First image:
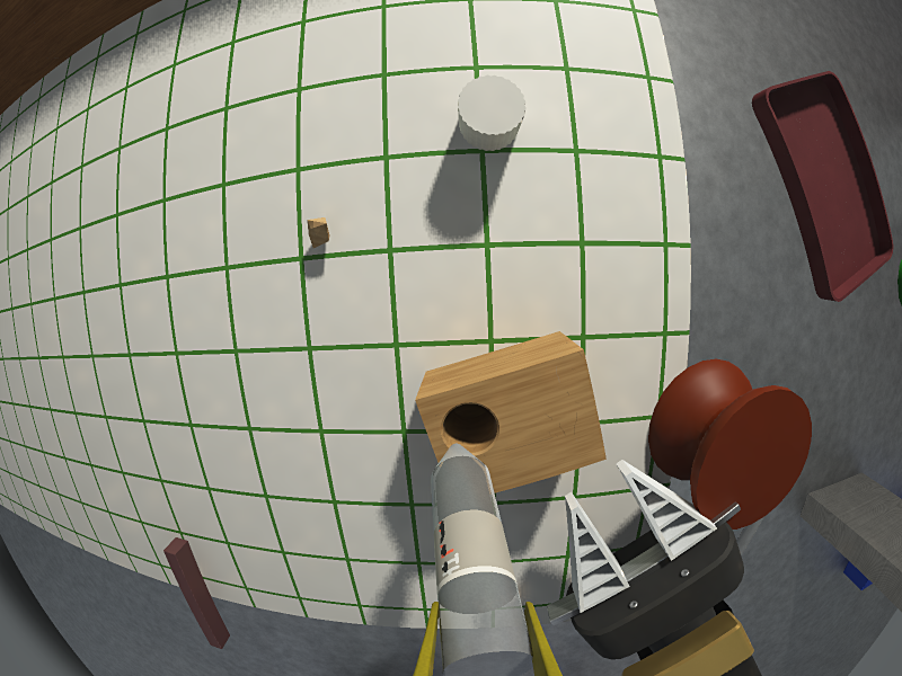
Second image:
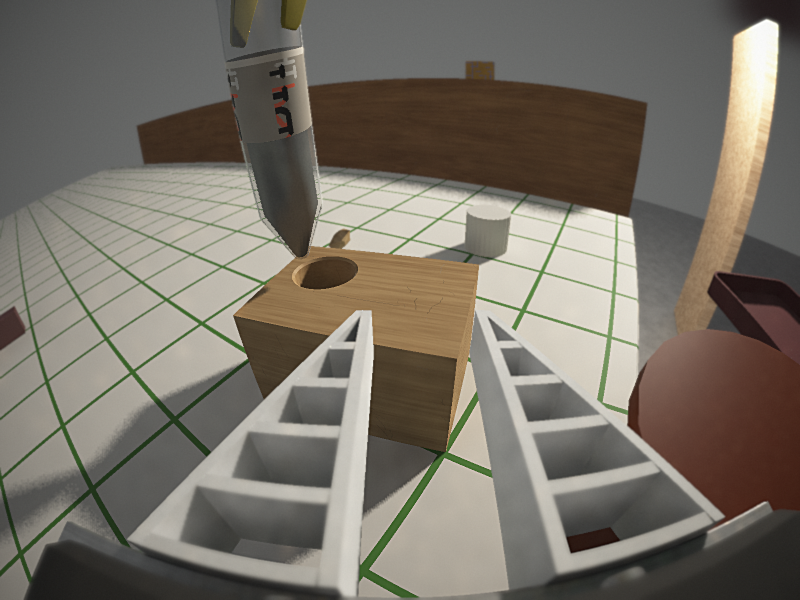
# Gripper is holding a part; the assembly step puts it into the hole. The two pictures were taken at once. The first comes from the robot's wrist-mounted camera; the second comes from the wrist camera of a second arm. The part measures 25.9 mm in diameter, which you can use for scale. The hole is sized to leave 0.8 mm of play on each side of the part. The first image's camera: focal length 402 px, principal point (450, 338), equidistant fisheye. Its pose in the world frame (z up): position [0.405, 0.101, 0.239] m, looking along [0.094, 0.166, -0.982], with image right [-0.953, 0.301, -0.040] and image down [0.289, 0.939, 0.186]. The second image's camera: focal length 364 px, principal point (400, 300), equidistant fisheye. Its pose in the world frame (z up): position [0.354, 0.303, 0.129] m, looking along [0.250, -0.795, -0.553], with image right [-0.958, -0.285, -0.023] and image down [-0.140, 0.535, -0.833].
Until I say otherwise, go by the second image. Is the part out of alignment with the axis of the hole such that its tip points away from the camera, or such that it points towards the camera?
away

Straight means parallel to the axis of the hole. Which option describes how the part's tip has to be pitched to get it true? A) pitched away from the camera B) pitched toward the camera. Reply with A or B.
B

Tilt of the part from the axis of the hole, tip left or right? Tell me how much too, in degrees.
3 deg right

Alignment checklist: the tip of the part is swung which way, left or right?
right

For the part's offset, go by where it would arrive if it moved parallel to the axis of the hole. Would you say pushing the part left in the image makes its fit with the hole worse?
Yes
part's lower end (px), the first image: (456, 448)
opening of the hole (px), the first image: (470, 430)
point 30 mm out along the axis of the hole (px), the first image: (470, 457)
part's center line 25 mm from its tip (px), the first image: (460, 481)
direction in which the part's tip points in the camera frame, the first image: [-0.07, -0.34, 0.94]
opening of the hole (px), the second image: (324, 271)
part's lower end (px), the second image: (301, 254)
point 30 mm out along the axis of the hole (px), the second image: (316, 207)
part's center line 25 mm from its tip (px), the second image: (290, 204)
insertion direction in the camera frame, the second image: [0.02, 0.83, 0.55]
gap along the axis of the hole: 9 mm
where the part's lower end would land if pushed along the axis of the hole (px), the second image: (304, 273)
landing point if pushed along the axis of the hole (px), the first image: (456, 440)

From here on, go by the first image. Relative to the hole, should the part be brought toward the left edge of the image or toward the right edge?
It should be brought toward the right edge.

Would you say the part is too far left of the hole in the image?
Yes
